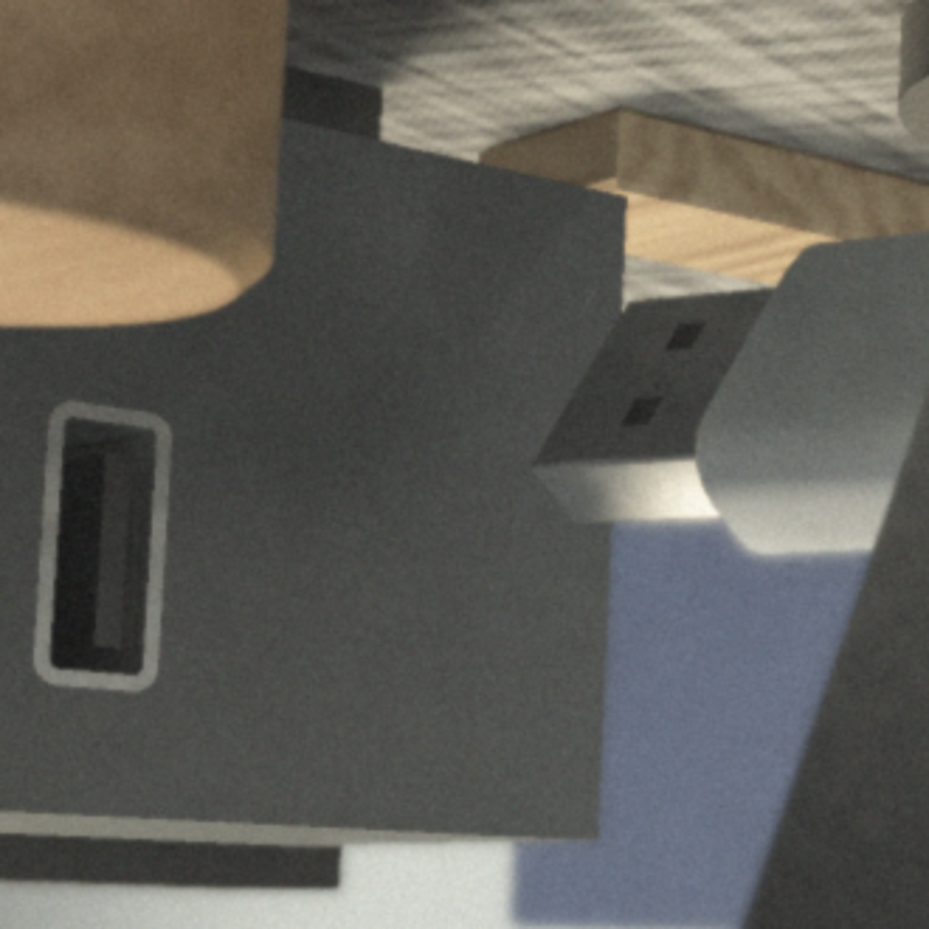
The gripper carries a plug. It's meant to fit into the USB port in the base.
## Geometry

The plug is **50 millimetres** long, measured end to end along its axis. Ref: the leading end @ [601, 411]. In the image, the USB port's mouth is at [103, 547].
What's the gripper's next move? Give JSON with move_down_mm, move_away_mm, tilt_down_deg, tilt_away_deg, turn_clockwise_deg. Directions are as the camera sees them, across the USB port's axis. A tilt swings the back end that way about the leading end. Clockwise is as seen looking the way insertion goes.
{"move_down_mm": 2.5, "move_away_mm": -22.9, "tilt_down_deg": -4, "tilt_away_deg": -13, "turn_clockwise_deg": -34}

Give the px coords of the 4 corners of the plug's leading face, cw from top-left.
[627, 298], [671, 358], [574, 526], [526, 467]

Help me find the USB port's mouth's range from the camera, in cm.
16.2 cm

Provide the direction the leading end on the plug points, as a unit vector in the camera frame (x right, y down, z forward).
[-0.86, 0.02, 0.51]

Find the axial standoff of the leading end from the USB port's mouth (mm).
10.3 mm

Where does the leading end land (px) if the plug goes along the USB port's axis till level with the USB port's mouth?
[490, 431]

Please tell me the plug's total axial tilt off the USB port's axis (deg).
13.7°
